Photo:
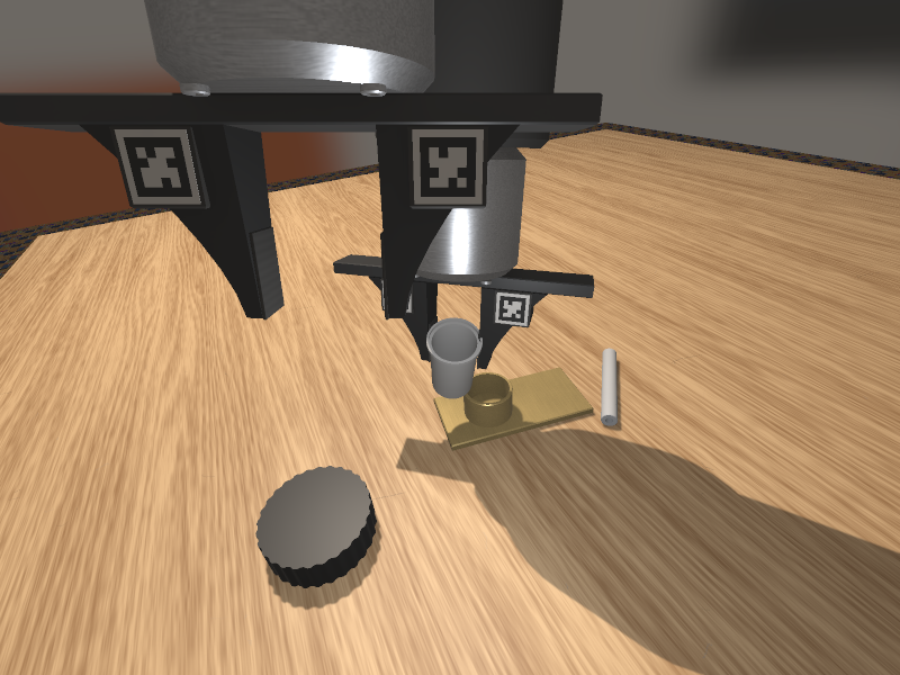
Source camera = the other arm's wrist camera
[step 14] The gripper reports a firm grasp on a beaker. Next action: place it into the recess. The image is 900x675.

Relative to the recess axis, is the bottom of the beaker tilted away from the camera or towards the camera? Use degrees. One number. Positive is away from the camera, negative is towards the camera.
19
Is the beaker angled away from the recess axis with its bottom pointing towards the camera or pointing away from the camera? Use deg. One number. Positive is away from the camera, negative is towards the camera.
19
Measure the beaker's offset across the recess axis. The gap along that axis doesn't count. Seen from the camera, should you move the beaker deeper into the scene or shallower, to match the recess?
Deeper
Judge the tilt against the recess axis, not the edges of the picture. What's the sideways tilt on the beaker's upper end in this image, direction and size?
Right, 5°
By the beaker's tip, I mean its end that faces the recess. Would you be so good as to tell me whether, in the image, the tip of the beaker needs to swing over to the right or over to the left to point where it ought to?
It needs to swing 5° over to the right.
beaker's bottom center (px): (452, 380)
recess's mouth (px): (487, 387)
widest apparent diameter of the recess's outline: 43 px
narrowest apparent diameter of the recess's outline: 29 px
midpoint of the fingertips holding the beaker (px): (456, 360)
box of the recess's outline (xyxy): [466, 373, 509, 402]
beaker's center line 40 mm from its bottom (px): (454, 340)
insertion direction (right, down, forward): [0.07, 0.82, 0.57]
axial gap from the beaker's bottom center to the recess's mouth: 12.1 mm
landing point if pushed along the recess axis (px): (453, 396)
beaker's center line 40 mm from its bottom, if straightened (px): (447, 322)
